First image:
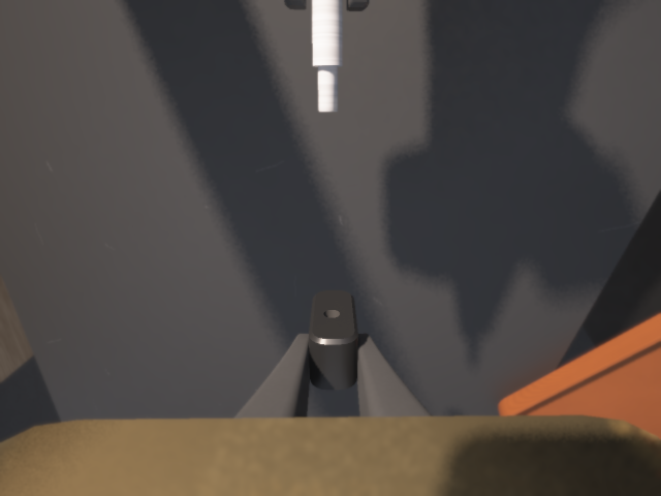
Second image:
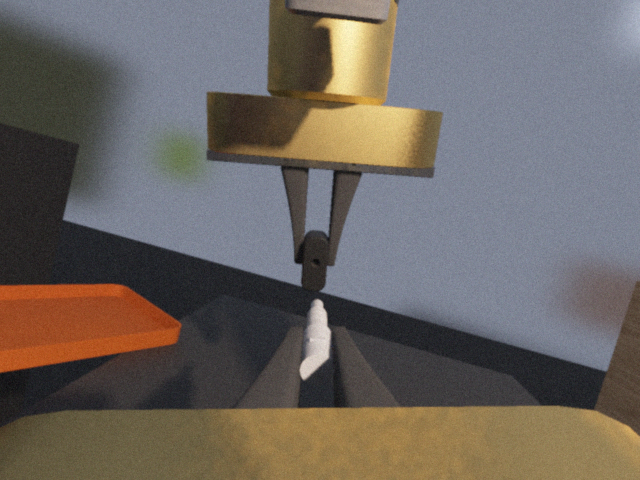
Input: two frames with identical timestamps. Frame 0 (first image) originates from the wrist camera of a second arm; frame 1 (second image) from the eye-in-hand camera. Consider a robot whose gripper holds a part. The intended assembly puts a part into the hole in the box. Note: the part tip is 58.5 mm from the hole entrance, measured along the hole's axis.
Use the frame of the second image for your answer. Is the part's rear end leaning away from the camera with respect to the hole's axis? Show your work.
If it were straight, the part would be seen about 25° from end-on
It's seen about 22° from end-on
Its rear end leans 25 - 22 = 3° toward the camera, so its leading end points away from the camera
Answer: No
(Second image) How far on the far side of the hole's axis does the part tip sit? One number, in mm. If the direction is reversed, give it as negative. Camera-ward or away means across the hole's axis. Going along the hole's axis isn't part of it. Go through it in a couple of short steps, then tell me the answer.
The second image: leading end at (317, 304), hole at (315, 263)
The first image: leading end at (328, 111), hole at (331, 313)
Let g be the gap along the axis, d the offset away from the second image's camera, and s the offset to the right in the second image
s ≈ 0.9 mm
In the second image it looks 16.7 mm out along the axis: 0.32 g + 0.95 d - 0.01 s = 16.7
In the first image it looks 50.0 mm out along the axis: 0.87 g + 0.49 d - 0.02 s = 50.0
Solving: g = 58.7 mm, d = -2.2 mm
Answer: -2.2
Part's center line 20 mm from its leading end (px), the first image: (327, 19)
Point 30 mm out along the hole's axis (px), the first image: (331, 219)
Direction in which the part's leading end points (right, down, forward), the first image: [0.00, 0.93, 0.37]
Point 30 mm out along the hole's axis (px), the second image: (315, 283)
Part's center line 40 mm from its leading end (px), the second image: (317, 358)
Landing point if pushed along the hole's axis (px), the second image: (317, 259)
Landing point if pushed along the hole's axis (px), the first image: (329, 317)
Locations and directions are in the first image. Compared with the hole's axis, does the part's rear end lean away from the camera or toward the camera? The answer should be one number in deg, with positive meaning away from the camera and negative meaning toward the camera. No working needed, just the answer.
-3
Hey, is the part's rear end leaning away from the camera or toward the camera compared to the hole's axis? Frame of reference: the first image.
Toward
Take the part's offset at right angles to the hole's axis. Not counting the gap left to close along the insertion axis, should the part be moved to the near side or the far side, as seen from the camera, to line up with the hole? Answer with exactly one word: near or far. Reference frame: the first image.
far
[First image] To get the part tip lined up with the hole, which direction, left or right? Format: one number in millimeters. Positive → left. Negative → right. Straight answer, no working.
-0.8
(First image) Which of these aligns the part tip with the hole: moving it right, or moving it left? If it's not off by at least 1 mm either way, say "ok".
ok
